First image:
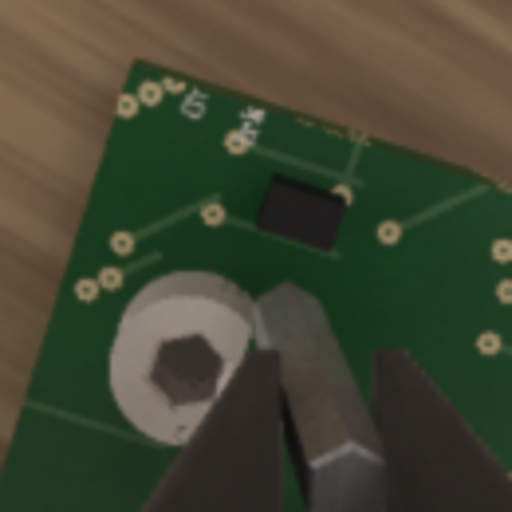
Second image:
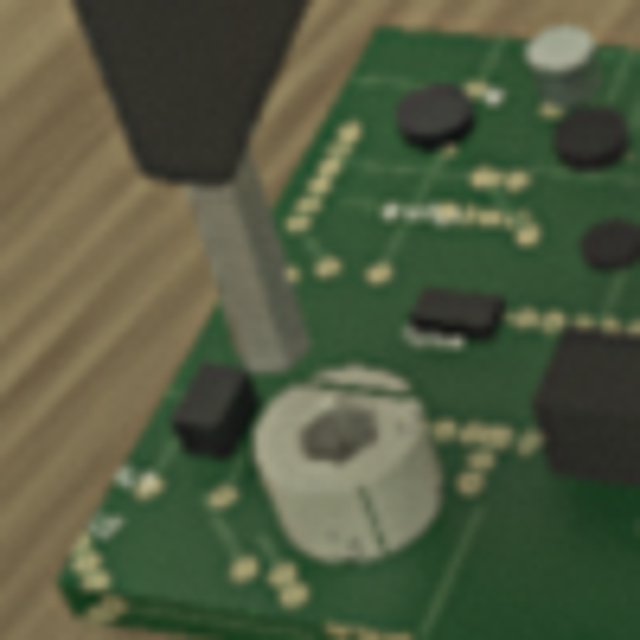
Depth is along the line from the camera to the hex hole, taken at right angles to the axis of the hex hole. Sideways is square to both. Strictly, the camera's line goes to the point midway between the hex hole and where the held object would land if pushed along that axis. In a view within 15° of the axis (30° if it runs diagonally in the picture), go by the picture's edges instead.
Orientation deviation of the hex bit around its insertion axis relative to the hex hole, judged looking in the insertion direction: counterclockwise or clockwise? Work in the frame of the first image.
counterclockwise

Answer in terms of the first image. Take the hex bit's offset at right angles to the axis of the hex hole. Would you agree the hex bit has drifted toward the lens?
Yes

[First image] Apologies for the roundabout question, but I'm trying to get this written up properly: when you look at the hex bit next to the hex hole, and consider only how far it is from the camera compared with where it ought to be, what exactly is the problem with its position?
It's too close to the camera

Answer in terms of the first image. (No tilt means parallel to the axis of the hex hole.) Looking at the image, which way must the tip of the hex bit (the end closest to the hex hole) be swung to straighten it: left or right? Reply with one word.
right

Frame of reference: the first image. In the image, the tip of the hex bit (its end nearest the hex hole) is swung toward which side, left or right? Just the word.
left

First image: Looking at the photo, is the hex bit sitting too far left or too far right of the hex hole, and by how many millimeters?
Too far right, 8 mm

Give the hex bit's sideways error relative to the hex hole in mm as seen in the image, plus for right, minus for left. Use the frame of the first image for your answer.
+8 mm

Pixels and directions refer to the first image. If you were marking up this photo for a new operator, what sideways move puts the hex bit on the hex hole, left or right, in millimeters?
Left, 8 mm
